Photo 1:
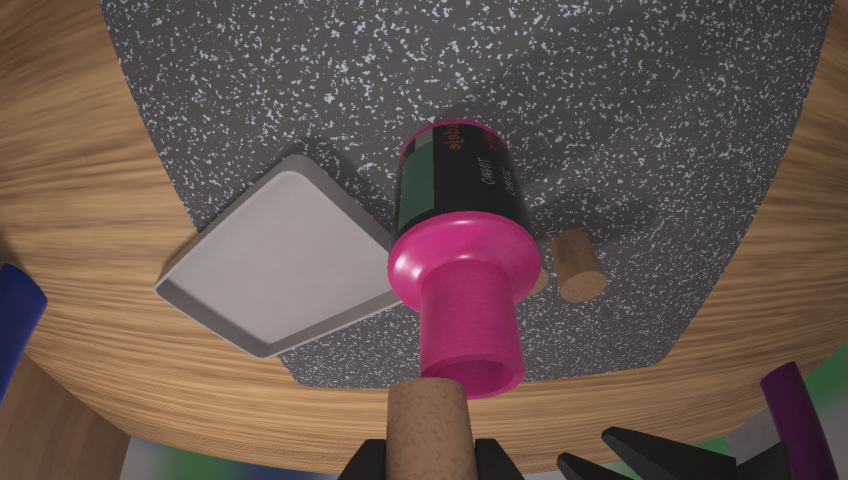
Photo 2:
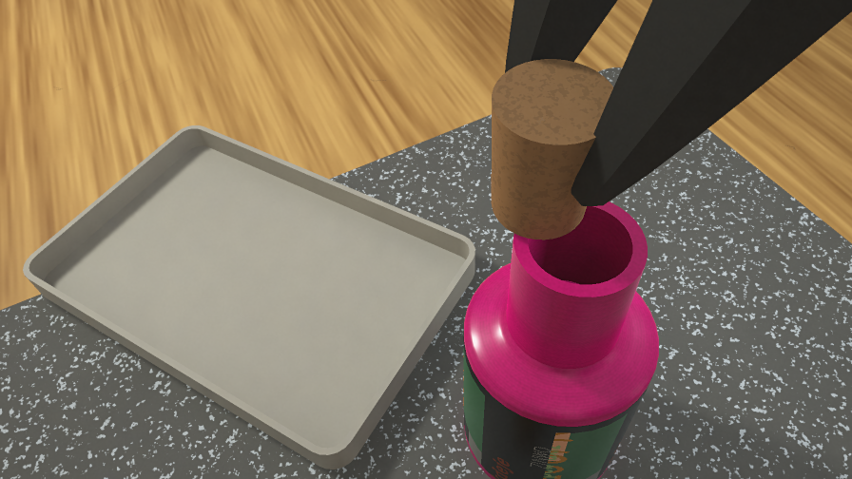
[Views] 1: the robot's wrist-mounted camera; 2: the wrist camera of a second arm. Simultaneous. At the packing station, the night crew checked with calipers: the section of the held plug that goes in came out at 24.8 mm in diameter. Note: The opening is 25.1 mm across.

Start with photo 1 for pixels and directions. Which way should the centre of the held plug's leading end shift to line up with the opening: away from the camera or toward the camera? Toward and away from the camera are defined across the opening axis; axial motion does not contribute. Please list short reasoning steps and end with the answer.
Photo 1: leading end at (426, 393), opening at (472, 379)
Photo 2: leading end at (538, 202), opening at (579, 242)
Let g be the gap along the axis, d the offset away from photo 1's camera, and s the offset to the right in photo 1
s ≈ -14.0 mm
In photo 1 it looks 3.4 mm out along the axis: 0.9 g + 0.43 d + 0.03 s = 3.4
In photo 2 it looks 7.7 mm out along the axis: 0.64 g - 0.55 d - 0.54 s = 7.7
Solving: g = 2.8 mm, d = 3.0 mm
Answer: Toward
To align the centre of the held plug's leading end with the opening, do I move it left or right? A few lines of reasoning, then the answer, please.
Leading end at (426, 393), opening at (472, 379)
Gap along the axis ≈ 2.8 mm
Pushed straight in, it lands at (426, 385)
Its miss has a component of 46.1 px left
Scale that way ≈ 3.3 px/mm
Offset = 46.1 / 3.3 = 14.0 mm
Answer: Right
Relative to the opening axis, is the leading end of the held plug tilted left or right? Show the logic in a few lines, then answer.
Leading end at (426, 393)
20 mm back along its center line: (430, 456)
If it were straight, that would be at (426, 455)
The difference has a component of 3.3 px right
At about 3.56 px/mm, that's 3.3 / 3.56 = 0.9 mm
Its rear end leans asin(0.9 / 20) = 3° that way, so its leading end points left
Answer: Left
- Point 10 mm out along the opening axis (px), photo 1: (474, 409)
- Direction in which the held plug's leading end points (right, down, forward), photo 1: [-0.05, -0.70, 0.71]
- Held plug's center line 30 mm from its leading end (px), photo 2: (552, 112)
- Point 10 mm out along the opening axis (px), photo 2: (585, 215)
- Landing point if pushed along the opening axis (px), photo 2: (537, 209)
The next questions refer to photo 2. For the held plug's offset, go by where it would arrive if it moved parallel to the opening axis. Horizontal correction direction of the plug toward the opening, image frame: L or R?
R
